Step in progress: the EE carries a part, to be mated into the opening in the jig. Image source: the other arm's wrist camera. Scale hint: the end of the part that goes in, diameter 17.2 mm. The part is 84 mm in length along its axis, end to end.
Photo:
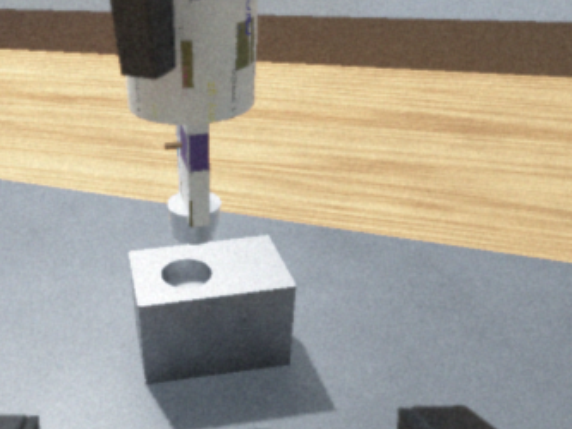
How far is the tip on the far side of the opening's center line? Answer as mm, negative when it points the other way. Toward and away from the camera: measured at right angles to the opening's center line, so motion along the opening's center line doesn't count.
-11

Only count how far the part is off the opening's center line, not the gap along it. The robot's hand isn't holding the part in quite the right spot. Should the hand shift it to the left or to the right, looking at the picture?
It should shift it to the left.

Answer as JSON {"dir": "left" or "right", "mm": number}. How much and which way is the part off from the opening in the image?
{"dir": "right", "mm": 4}
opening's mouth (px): [186, 273]
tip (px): [195, 232]
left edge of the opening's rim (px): [160, 273]
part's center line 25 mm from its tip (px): [192, 164]
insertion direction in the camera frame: [0.06, 0.85, 0.53]
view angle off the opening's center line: 55°
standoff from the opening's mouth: 24 mm
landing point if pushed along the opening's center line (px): [196, 290]
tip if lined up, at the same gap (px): [184, 216]
